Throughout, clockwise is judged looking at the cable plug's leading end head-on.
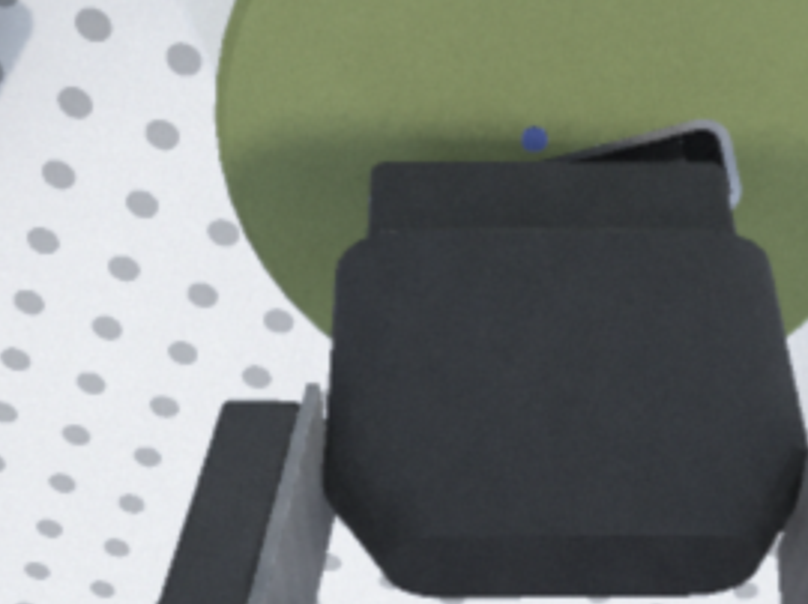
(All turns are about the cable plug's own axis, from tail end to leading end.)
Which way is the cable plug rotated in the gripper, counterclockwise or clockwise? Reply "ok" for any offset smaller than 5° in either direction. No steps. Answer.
ok

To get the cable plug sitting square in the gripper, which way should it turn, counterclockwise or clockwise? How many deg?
clockwise, 2°
